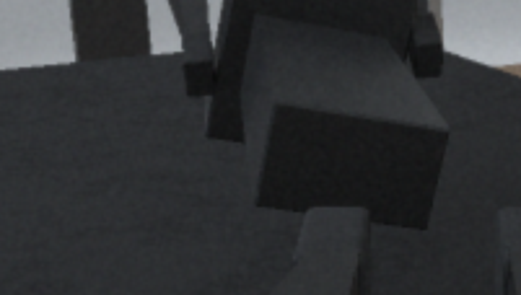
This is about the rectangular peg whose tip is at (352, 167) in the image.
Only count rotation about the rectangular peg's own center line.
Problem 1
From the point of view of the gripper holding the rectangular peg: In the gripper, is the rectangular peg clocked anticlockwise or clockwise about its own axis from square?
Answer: anticlockwise
